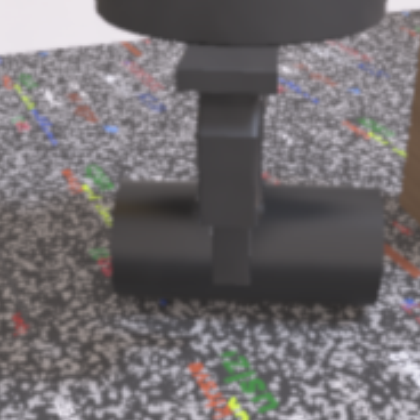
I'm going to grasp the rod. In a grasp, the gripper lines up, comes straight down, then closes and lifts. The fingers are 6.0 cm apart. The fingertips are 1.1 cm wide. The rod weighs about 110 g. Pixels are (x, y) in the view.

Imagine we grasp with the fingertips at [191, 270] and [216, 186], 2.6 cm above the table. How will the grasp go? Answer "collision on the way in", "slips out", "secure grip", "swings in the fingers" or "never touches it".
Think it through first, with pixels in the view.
Way in: clear.
The fingers overlap it by 1.5 cm from their tips.
Width at the pads: 3.9 cm
Once gripped, the pads press on it about 15° from head-on.
Weight: about 110 g
Center of mass: [247, 242], 1.5 cm horizontally from the middle of where it's gripped
The pads can hold that.
Answer: secure grip
